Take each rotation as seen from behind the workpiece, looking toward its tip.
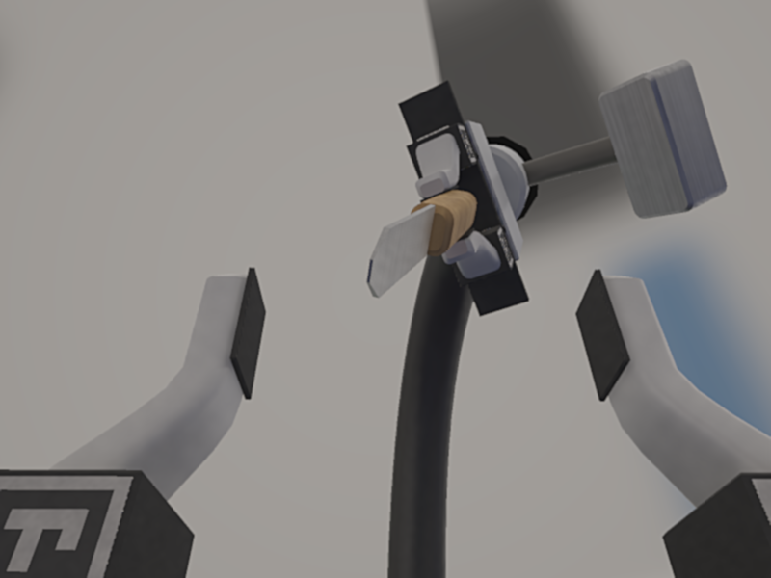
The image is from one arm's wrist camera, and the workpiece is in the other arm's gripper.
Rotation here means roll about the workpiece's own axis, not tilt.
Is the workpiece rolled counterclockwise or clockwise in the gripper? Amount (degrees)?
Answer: counterclockwise, 32°
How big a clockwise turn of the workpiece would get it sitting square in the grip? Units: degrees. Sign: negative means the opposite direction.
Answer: 32
